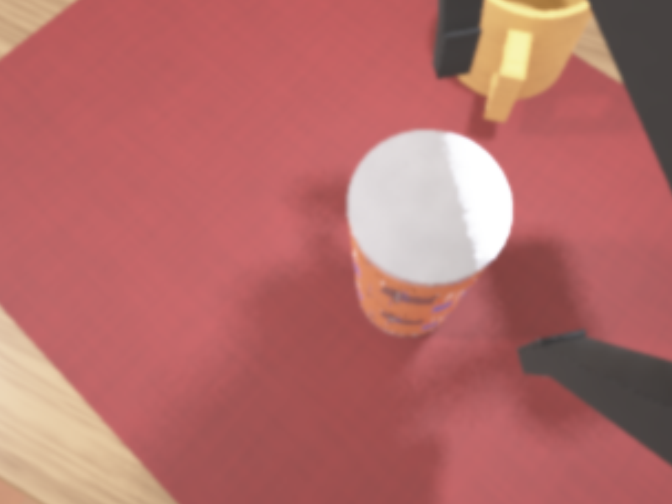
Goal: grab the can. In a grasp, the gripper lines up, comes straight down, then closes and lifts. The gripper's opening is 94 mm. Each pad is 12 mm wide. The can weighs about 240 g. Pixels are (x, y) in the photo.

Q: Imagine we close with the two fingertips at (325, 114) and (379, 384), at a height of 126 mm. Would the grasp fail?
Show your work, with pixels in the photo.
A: Way in: clear.
The fingers overlap it by 8 mm from their tips.
They meet a corner or a slope.
That's too steep for friction to hold.
Answer: Yes.
